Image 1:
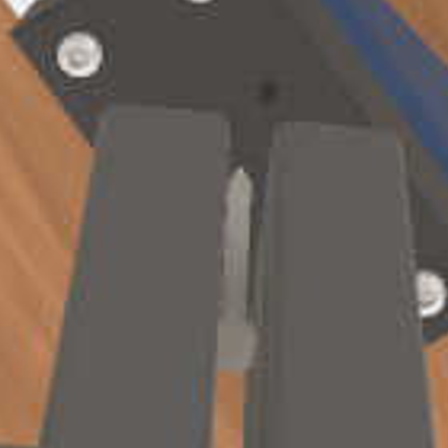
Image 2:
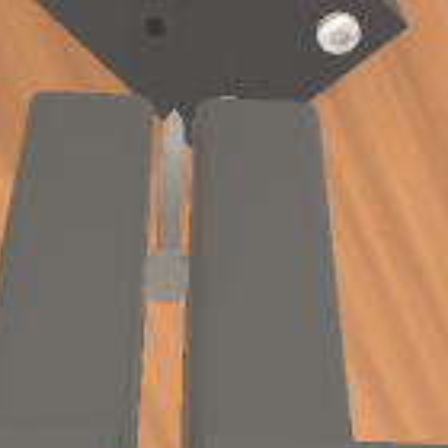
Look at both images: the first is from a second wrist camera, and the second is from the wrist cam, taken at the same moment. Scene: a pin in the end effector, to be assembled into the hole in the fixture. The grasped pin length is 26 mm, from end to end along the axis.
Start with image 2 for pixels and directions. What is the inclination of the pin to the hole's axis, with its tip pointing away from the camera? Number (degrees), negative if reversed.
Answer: 7
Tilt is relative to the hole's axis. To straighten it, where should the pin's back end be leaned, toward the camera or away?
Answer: It should be leaned away from the camera.
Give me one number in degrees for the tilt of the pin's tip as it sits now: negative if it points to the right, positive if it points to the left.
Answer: -7°
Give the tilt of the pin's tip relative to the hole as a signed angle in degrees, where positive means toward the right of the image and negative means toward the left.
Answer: +7°
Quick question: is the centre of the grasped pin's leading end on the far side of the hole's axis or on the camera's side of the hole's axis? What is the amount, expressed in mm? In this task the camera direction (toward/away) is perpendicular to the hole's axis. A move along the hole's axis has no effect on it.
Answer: 1 mm to the camera's side
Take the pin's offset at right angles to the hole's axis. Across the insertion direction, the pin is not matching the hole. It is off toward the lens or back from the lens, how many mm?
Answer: Toward the lens, 1 mm.
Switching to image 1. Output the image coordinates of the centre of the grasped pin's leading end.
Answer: (240, 167)
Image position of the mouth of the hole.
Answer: (267, 94)
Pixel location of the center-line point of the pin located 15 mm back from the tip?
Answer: (236, 263)
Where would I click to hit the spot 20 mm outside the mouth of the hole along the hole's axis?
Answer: (232, 182)
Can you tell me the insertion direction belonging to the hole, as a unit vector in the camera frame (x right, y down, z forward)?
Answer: [0.14, -0.22, 0.96]
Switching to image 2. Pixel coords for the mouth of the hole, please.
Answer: (155, 27)
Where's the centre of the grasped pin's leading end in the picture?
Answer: (174, 110)
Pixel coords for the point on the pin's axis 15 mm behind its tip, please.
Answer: (170, 199)
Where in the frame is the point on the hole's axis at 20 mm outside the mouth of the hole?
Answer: (180, 146)
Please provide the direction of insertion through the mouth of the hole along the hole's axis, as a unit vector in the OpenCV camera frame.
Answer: [-0.15, -0.41, 0.90]
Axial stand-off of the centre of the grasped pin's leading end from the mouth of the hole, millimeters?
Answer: 15 mm
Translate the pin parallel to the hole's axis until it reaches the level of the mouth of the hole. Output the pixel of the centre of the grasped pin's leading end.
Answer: (155, 21)
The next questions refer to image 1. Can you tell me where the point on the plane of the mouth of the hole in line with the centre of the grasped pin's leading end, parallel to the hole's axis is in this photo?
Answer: (266, 100)
